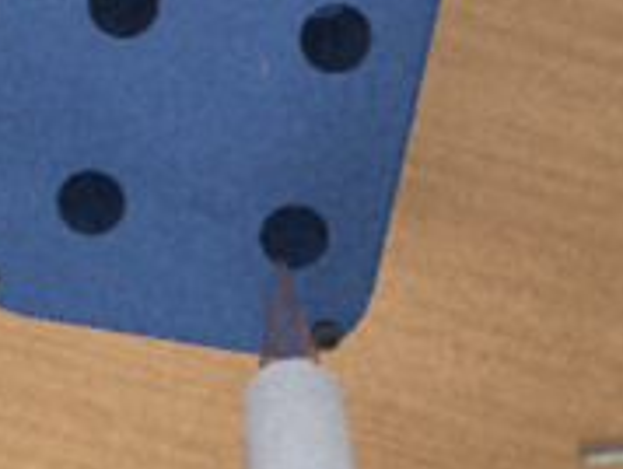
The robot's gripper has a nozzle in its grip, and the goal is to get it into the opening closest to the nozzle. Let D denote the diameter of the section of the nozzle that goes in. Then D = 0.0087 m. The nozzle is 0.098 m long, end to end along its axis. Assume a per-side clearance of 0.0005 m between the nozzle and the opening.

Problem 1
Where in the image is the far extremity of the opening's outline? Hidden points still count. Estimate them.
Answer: (298, 269)

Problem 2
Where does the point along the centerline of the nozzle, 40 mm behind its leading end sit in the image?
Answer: (296, 435)

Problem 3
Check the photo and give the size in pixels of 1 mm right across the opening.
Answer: 7.3

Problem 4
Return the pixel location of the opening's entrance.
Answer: (294, 236)

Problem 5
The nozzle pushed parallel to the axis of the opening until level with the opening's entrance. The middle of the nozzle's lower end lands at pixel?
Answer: (277, 244)

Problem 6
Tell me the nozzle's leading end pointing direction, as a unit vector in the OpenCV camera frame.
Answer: [0.03, -0.45, 0.89]

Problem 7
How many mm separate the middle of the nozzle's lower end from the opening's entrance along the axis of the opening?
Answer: 7.0 mm

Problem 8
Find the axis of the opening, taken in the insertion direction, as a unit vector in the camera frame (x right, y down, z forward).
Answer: [0.04, -0.34, 0.94]

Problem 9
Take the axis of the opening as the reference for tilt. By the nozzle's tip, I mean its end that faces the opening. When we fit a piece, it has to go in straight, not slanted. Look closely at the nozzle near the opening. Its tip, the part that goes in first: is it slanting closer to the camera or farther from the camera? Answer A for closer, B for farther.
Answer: A

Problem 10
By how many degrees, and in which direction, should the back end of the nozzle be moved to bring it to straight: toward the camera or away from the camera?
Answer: 6°, toward the camera

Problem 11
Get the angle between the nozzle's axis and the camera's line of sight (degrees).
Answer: 29°

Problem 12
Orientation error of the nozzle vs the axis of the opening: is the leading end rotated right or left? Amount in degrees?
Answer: 0°

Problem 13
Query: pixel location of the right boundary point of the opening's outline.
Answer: (329, 233)

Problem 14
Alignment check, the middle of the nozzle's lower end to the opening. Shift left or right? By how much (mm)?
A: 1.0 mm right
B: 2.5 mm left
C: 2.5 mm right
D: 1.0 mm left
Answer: C

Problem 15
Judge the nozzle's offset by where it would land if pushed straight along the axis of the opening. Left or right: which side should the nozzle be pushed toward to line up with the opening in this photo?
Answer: right

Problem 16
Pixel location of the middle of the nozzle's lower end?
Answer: (278, 263)
